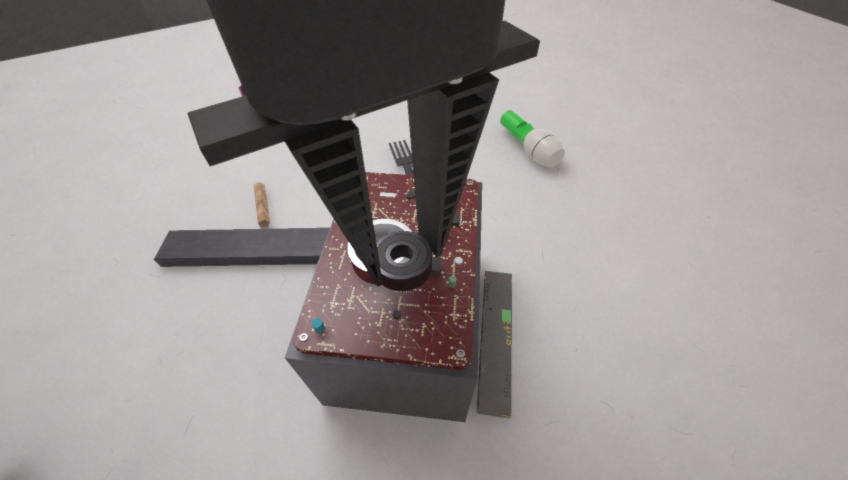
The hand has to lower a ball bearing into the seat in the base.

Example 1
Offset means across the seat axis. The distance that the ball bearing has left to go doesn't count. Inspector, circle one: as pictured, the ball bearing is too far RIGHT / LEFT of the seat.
Right
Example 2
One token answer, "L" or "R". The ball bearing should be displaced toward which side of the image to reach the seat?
L
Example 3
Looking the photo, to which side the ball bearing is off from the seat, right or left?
Right
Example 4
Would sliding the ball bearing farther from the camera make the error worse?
No
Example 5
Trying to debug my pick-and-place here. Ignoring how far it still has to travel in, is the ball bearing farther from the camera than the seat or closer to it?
Closer
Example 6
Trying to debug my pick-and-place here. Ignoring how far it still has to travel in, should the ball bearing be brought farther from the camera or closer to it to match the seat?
Farther
